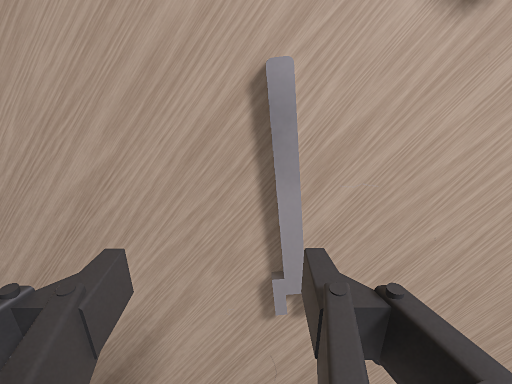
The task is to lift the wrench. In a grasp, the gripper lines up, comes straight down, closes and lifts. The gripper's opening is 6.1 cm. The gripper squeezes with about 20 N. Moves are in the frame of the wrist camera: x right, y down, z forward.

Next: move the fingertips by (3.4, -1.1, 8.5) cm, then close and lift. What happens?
It's held firmly, and lifts cleanly.

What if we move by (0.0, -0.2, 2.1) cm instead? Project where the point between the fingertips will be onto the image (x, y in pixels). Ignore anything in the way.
(222, 254)

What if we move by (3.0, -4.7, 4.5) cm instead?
(287, 153)
